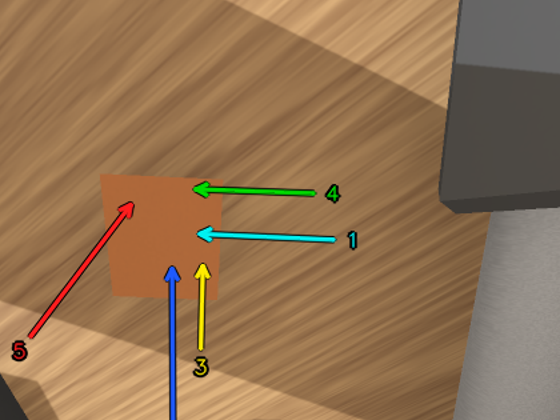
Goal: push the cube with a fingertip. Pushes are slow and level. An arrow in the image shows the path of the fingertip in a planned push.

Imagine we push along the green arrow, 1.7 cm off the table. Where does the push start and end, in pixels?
From (313, 193) to (196, 189)

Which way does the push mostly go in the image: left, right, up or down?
left

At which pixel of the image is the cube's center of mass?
(170, 236)

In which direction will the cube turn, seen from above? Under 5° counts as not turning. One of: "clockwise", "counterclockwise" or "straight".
counterclockwise
